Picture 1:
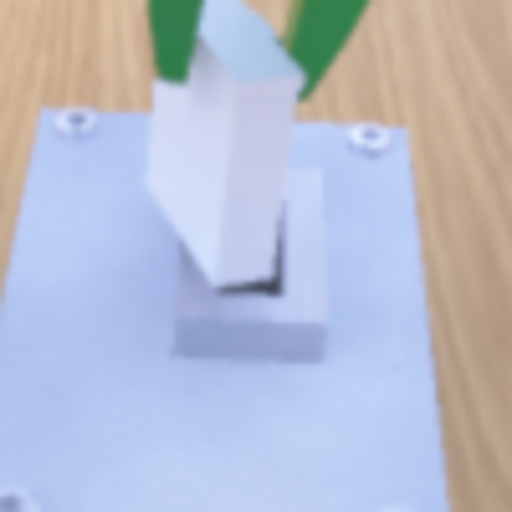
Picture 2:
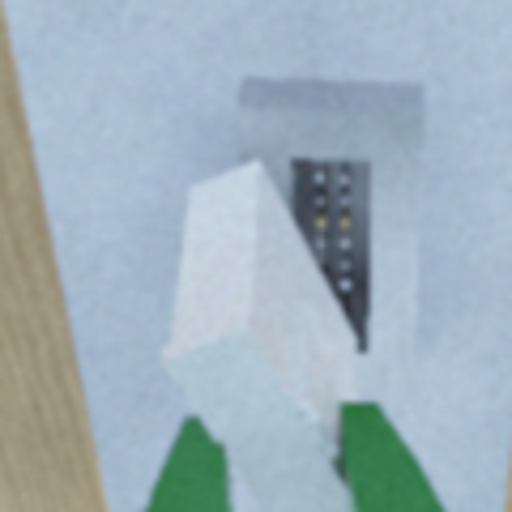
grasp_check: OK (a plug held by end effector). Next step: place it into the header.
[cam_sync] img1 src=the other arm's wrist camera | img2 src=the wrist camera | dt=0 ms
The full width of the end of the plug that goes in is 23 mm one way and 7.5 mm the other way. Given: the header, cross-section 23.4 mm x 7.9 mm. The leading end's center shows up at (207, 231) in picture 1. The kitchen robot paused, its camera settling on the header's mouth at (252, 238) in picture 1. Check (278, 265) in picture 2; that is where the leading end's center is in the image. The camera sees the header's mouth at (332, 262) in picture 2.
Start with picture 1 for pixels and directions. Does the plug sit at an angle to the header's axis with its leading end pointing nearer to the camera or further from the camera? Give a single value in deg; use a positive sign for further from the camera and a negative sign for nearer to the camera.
-1

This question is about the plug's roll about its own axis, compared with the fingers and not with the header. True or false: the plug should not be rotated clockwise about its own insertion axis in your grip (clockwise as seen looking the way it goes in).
False

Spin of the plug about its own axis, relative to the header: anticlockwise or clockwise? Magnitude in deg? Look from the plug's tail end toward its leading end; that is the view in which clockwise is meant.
anticlockwise, 24°

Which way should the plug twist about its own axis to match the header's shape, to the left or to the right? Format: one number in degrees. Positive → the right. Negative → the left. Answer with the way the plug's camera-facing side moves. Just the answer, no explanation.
-24

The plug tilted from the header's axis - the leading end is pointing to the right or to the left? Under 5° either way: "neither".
neither
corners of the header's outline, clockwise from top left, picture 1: (223, 185), (284, 188), (284, 296), (218, 293)
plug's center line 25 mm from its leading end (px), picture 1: (226, 53)
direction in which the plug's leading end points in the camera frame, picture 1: [-0.10, 0.83, 0.55]
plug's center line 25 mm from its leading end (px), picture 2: (272, 423)
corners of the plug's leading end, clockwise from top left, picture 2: (191, 185), (260, 158), (355, 336), (293, 359)
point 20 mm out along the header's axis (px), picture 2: (325, 386)
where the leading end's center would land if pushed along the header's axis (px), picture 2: (278, 261)
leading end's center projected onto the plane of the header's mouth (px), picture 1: (206, 236)
